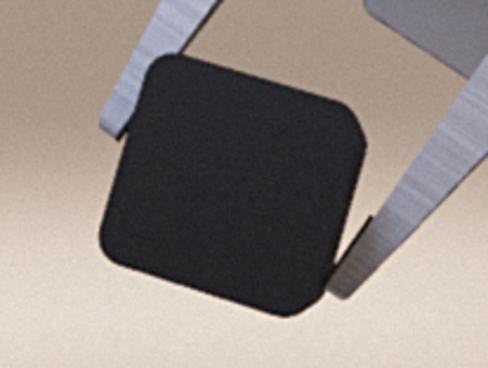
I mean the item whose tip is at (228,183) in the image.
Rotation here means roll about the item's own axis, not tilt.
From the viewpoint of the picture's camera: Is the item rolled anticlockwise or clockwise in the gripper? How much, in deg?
18° anticlockwise
